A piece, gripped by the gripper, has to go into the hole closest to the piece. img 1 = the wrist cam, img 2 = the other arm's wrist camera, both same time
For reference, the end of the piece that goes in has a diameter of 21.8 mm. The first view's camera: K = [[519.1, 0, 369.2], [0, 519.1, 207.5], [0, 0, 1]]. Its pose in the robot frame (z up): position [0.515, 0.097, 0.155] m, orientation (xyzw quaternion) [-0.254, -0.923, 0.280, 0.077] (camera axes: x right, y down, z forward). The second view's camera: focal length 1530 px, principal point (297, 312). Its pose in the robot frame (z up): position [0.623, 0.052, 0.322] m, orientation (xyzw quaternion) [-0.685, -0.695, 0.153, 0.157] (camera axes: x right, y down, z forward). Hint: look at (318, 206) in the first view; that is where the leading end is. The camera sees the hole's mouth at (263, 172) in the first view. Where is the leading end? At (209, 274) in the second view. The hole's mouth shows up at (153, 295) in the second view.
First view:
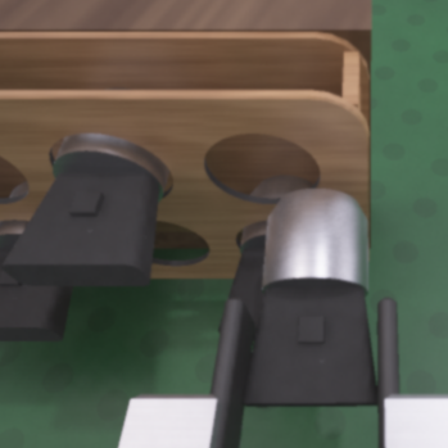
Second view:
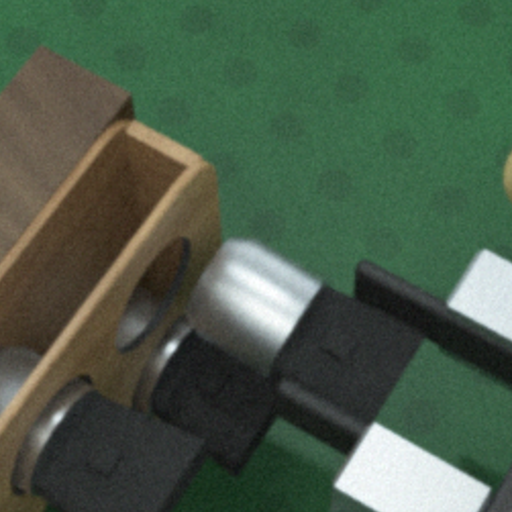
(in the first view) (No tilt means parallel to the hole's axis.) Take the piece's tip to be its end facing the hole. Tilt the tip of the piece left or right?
Right

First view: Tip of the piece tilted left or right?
Left

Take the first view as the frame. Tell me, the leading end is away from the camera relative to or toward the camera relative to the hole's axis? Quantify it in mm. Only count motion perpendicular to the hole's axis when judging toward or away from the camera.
4.5 mm away

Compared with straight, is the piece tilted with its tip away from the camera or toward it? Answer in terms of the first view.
It's tilted with its tip toward the camera.

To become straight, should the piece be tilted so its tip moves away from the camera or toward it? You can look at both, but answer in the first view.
It should be tilted so its tip moves away from the camera.
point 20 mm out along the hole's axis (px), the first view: (251, 253)
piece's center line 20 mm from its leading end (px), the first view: (315, 294)
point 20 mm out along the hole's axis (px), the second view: (245, 347)
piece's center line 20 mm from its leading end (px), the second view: (298, 329)
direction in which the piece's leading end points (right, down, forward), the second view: [-0.85, -0.53, 0.07]
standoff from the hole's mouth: 4.4 mm
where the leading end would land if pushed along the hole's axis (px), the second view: (190, 264)
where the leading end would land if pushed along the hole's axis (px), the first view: (320, 190)

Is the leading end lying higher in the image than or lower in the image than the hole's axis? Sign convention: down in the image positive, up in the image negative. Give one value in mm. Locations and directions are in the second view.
-8.6
